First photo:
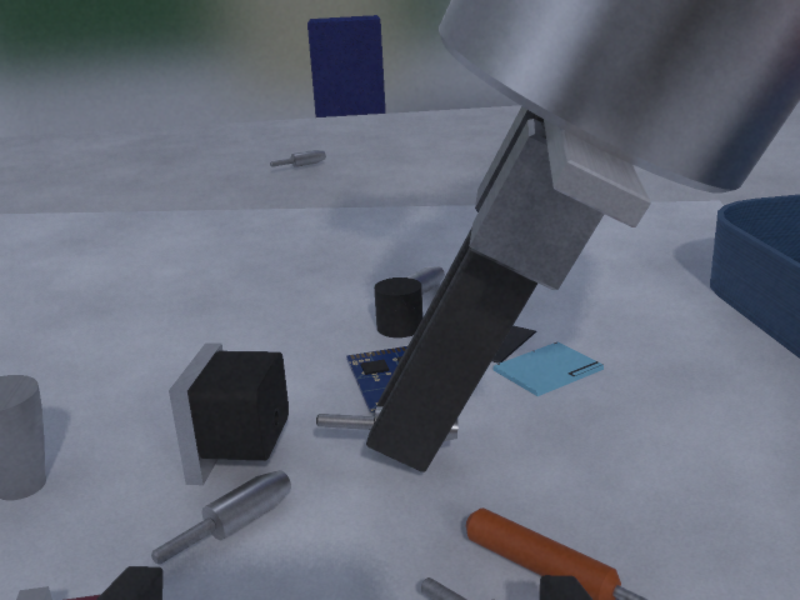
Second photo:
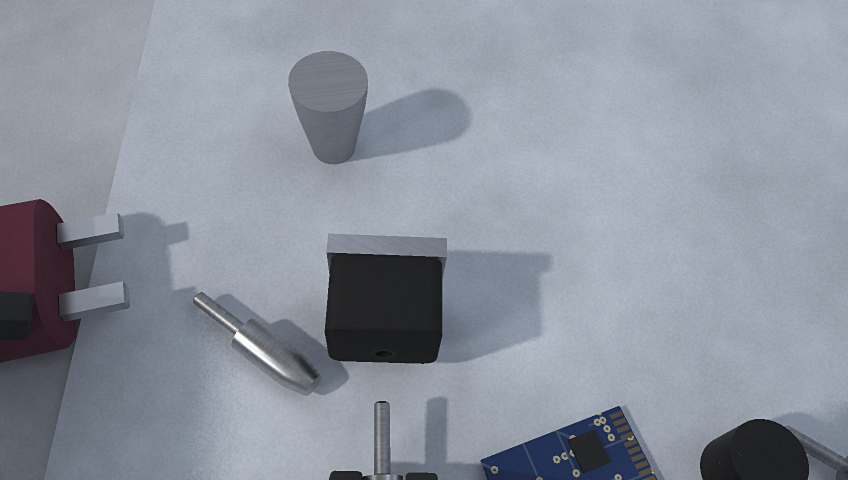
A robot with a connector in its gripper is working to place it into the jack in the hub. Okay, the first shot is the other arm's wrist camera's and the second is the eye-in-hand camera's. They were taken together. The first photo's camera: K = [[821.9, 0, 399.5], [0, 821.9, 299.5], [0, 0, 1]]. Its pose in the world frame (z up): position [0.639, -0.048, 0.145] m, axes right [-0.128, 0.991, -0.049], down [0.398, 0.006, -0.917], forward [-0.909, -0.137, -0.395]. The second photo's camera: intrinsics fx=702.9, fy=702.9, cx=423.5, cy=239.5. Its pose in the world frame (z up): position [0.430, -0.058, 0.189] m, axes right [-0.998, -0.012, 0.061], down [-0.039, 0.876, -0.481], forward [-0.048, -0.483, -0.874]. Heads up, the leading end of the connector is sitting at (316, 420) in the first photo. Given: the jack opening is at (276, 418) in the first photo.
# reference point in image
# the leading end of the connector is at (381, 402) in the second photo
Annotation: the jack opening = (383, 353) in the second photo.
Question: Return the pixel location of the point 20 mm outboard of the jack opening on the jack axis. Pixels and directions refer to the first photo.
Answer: (340, 420)

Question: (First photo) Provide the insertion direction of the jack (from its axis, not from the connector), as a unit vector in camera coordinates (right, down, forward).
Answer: [-0.99, -0.01, 0.14]

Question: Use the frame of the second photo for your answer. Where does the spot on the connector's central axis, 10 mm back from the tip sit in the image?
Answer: (382, 442)

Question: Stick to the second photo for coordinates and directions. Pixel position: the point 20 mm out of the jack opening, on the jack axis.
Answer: (380, 431)

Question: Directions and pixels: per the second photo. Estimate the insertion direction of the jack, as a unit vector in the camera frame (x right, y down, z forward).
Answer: [0.01, -0.88, 0.48]

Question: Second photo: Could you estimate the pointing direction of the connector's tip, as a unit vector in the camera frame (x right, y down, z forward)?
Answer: [-0.03, -0.91, 0.42]

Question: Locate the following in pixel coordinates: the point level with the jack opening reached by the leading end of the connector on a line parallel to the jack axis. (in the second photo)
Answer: (383, 354)

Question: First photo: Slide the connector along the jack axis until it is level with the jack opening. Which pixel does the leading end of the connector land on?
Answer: (276, 418)

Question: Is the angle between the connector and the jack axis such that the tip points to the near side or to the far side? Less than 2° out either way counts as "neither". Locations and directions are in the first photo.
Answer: near side

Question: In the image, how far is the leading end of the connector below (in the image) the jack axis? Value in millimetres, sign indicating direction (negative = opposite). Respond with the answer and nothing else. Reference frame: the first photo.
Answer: 0
